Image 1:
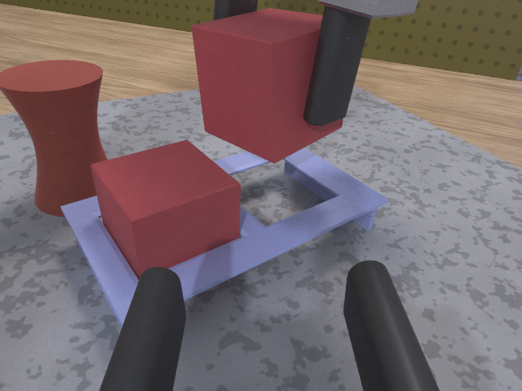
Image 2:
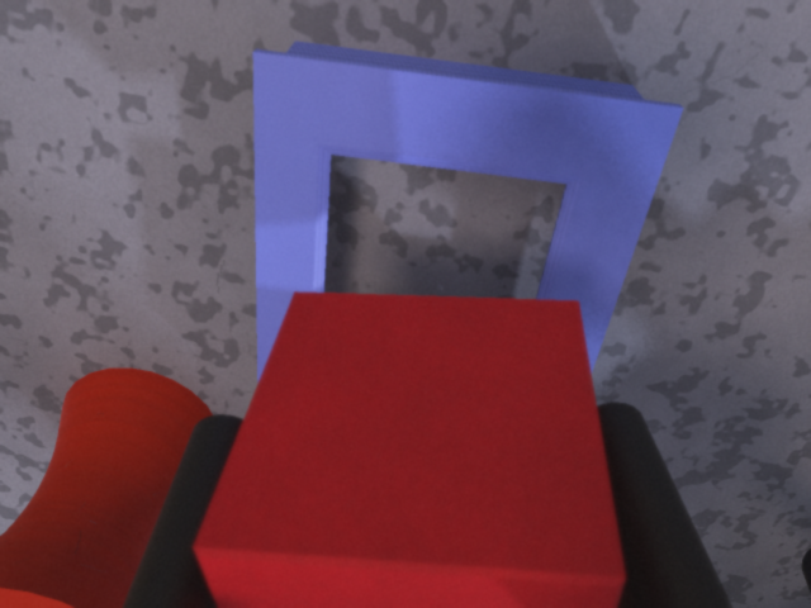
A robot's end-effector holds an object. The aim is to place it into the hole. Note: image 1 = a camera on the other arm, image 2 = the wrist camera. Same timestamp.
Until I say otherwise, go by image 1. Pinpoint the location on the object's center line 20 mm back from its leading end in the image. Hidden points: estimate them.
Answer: (272, 83)
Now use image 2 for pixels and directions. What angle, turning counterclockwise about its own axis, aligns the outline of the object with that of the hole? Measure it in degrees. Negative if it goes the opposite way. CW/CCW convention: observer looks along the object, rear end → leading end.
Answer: -8
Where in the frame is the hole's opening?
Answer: (433, 273)
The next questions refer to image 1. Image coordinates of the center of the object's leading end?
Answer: (273, 130)
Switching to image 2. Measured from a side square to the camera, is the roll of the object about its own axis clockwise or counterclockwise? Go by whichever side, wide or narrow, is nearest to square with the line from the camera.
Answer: counterclockwise
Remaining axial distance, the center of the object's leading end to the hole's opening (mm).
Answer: 29.8 mm
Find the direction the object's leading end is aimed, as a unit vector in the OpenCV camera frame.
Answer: [0.09, -0.60, 0.79]
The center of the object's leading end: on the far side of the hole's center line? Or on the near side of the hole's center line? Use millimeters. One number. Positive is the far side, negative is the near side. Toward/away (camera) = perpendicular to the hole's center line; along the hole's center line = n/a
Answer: 4.6
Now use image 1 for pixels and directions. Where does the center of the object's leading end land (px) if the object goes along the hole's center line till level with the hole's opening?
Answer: (268, 189)
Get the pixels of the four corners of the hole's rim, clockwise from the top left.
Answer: (212, 177), (281, 155), (339, 193), (265, 225)
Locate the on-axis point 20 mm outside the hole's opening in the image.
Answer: (278, 147)
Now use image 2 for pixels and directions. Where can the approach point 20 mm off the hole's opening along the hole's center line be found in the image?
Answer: (432, 334)
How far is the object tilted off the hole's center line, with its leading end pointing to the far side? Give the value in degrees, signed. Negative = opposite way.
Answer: -4
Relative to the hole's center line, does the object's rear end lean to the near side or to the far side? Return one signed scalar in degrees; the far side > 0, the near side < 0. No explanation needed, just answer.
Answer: 4
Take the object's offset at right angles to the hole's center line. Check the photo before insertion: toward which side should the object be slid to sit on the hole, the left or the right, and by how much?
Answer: The left, 0.7 mm
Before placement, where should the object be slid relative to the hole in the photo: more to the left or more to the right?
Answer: It should be slid more to the left.
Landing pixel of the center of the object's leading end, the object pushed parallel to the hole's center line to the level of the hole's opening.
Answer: (436, 293)
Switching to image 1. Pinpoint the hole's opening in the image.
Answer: (274, 185)
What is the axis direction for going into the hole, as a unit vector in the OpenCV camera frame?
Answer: [-0.05, 0.82, 0.57]
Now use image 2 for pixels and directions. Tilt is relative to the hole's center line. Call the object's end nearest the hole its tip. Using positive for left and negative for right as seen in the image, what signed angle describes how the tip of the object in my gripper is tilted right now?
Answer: -3°
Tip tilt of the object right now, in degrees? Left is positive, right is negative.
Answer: -3°
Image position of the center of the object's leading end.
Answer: (435, 394)
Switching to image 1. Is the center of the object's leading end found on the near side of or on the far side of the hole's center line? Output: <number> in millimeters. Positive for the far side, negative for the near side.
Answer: -3.8
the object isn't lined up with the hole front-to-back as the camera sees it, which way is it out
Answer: forward, toward the camera
